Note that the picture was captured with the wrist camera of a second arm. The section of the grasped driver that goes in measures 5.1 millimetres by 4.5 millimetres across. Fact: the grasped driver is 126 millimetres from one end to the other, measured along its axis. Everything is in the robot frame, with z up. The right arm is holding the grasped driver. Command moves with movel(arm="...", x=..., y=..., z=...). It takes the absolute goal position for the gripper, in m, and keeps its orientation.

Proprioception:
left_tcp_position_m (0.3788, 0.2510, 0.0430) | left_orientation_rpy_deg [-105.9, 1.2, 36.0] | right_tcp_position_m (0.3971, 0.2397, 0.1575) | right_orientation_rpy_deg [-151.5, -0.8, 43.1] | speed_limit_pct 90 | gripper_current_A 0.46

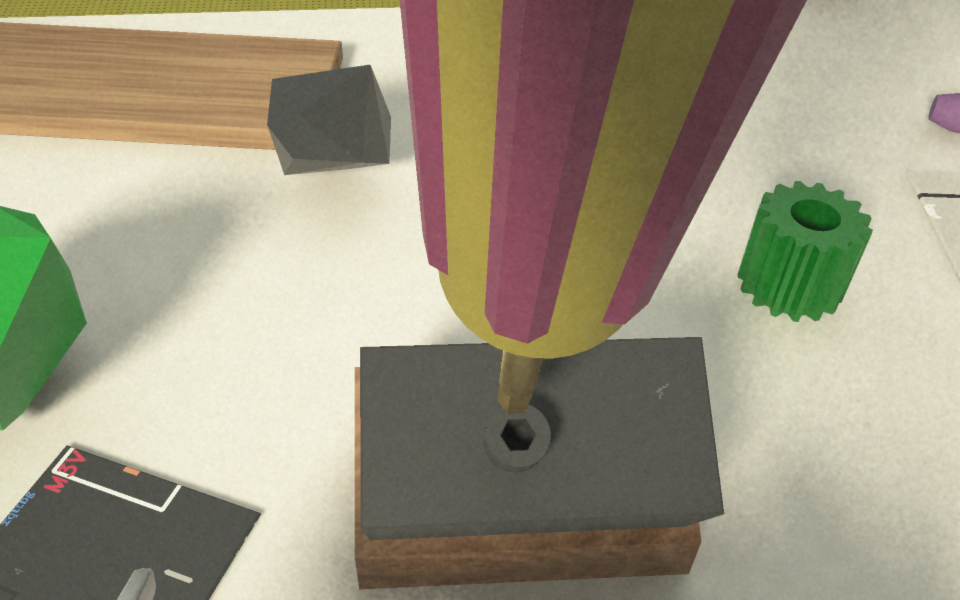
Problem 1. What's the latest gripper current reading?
0.46 A
